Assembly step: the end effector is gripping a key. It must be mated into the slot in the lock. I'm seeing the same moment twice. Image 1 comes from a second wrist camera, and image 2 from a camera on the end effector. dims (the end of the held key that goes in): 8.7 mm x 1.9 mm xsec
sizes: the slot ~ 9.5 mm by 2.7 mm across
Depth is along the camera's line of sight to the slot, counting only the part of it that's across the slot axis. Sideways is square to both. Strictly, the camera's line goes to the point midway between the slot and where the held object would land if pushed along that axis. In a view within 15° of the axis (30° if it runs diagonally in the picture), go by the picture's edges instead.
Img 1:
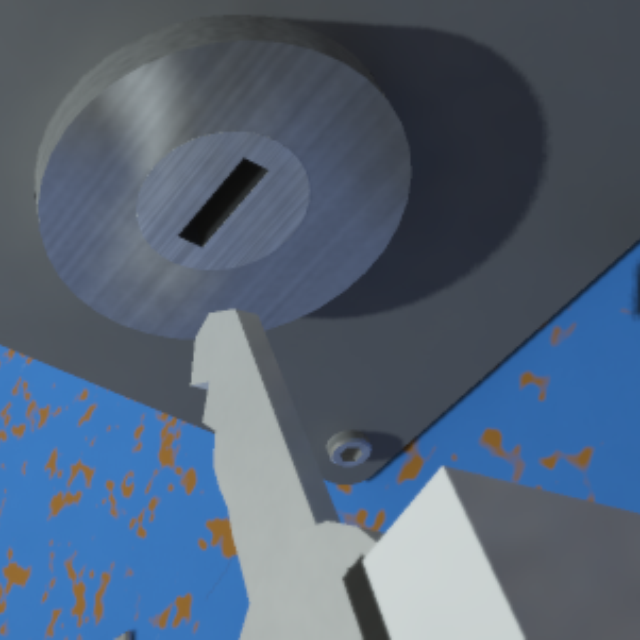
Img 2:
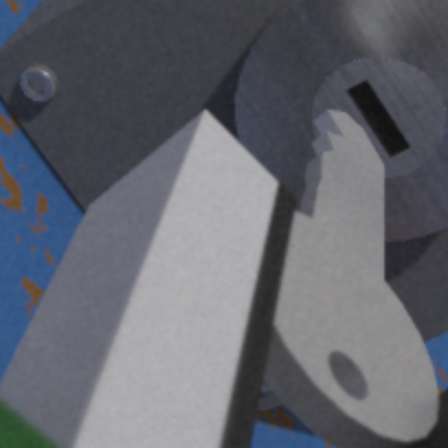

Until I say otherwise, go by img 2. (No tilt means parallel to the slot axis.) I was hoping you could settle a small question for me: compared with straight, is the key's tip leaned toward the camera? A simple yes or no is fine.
Yes
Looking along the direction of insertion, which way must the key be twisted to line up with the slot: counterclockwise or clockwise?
clockwise
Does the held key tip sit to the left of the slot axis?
yes
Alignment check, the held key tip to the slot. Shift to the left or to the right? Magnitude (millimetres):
right, 3.1 mm
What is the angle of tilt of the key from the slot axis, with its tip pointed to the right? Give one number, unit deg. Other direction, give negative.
-2
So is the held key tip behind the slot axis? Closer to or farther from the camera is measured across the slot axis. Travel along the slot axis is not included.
no
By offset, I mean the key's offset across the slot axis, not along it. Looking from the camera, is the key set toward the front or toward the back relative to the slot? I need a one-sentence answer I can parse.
It is set toward the front.
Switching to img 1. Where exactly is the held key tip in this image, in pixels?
[213, 328]
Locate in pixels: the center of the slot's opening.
[222, 203]
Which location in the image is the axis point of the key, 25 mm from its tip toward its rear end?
[305, 601]
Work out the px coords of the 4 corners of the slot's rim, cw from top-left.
[243, 156], [269, 169], [202, 247], [177, 235]
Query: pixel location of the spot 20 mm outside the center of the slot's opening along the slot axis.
[281, 372]
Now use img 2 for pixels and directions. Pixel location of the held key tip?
[347, 126]
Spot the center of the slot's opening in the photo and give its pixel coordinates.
[378, 119]
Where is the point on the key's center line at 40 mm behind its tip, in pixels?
[332, 402]
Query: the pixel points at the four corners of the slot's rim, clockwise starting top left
[345, 90], [366, 79], [411, 147], [390, 158]
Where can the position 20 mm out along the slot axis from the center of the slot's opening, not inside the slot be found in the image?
[372, 213]
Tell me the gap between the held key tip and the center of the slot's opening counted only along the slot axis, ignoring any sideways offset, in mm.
10.6 mm
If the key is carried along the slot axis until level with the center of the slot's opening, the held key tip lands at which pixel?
[353, 82]
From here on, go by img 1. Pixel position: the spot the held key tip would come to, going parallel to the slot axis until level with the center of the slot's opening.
[188, 244]
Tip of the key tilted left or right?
Left
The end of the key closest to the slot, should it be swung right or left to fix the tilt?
It should be swung right.
